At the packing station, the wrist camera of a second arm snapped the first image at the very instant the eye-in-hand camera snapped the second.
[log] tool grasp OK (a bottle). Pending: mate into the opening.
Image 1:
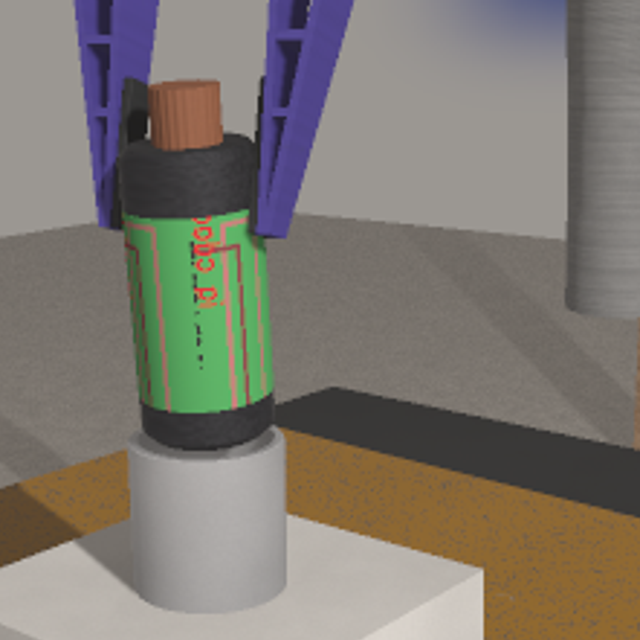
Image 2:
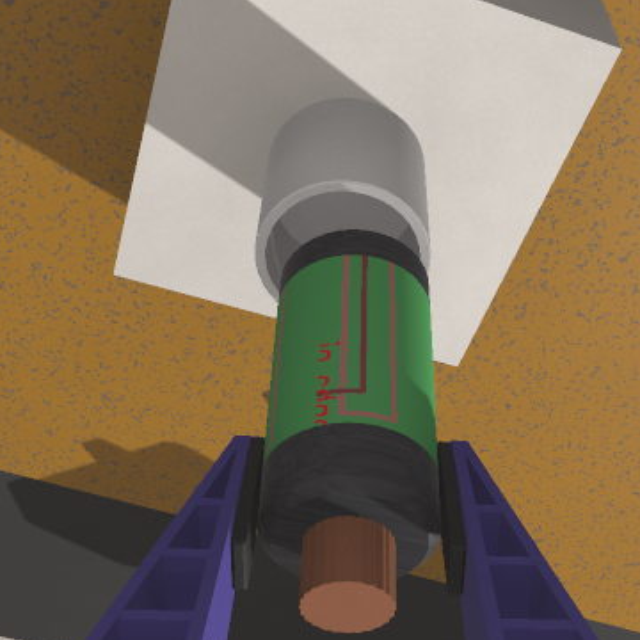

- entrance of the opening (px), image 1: (205, 436)
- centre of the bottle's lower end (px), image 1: (209, 428)
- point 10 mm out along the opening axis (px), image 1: (204, 394)
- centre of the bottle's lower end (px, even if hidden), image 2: (354, 282)
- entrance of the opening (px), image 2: (342, 259)
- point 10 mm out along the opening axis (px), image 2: (341, 288)
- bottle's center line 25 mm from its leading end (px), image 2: (352, 371)
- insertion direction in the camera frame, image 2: [0.01, -0.67, 0.74]
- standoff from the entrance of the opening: 0.31 cm
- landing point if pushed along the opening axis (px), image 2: (355, 273)
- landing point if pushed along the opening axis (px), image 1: (209, 442)

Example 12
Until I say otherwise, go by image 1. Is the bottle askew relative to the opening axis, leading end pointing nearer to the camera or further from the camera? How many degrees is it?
5° further

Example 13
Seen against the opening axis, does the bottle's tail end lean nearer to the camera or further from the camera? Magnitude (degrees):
5° nearer

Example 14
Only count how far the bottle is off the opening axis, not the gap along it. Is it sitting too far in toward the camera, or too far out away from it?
Too far in toward the camera

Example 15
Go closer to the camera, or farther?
Farther.

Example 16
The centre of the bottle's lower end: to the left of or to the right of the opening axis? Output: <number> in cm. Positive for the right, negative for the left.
+0.08

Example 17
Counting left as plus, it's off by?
-0.8 mm

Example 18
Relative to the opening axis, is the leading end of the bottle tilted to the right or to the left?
right

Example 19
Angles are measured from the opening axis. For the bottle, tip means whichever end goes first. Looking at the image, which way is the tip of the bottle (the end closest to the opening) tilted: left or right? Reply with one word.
right

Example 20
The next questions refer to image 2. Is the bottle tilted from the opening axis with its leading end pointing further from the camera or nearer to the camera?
nearer

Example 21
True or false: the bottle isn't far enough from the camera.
False

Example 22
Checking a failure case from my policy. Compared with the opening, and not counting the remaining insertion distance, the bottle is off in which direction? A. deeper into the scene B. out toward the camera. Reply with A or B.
A
